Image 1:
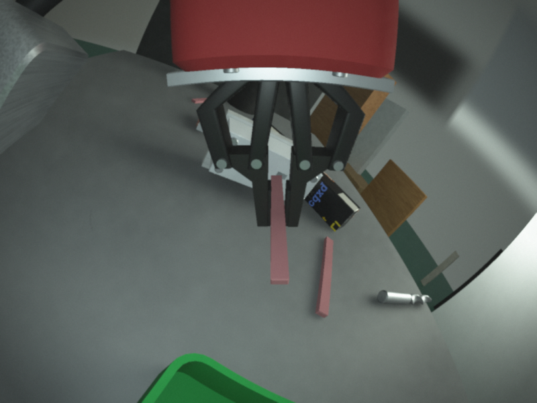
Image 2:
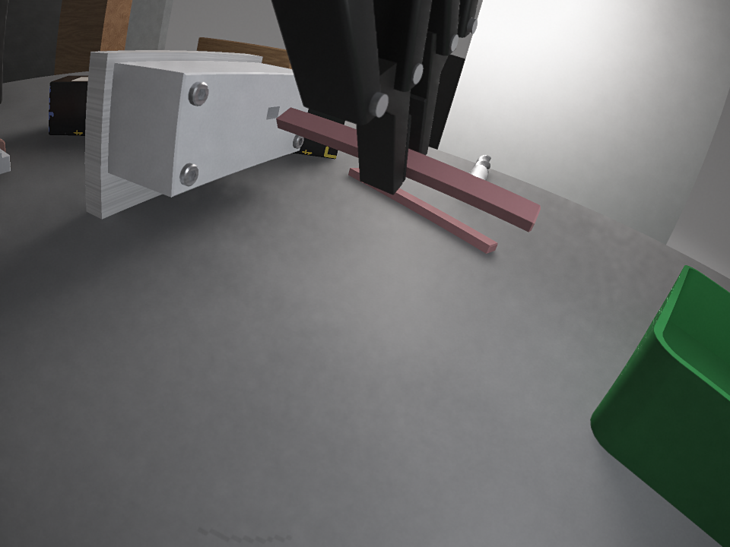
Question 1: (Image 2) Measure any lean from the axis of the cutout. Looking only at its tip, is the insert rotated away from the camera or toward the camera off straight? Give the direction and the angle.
Away from the camera, 9°

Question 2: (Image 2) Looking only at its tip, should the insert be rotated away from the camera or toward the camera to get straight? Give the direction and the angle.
Toward the camera, 9°

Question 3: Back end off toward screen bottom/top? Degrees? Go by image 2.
Toward screen bottom, 3°

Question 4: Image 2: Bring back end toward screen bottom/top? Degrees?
Toward screen top, 3°

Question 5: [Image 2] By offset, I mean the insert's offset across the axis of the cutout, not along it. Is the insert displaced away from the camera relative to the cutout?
No

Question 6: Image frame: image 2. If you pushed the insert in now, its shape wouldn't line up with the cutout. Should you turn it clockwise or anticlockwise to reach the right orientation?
Turn it clockwise.

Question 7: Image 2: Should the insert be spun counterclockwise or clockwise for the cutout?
Clockwise
